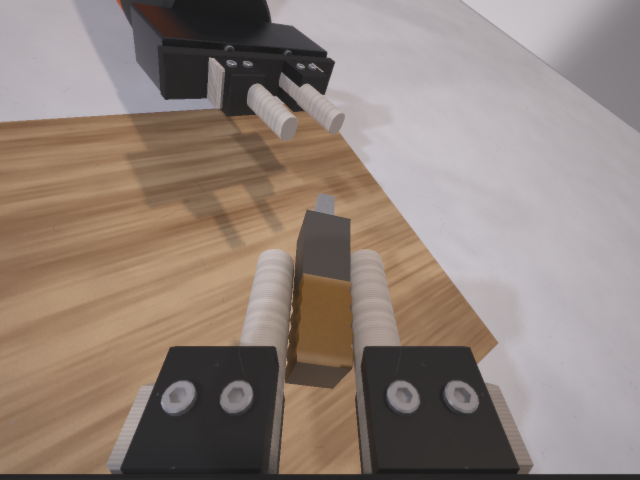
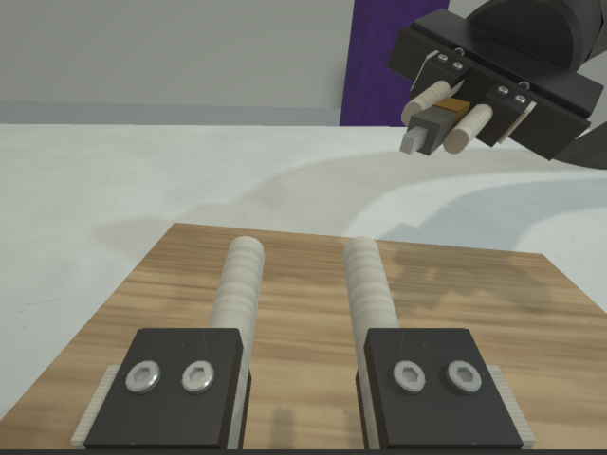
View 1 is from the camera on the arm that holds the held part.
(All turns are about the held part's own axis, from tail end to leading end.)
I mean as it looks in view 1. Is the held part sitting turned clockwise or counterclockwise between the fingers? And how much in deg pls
15° clockwise
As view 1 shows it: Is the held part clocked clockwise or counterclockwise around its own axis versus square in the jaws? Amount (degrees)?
15° clockwise
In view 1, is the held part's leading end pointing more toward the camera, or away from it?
away
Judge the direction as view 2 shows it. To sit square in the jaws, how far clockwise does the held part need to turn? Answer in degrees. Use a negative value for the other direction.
15
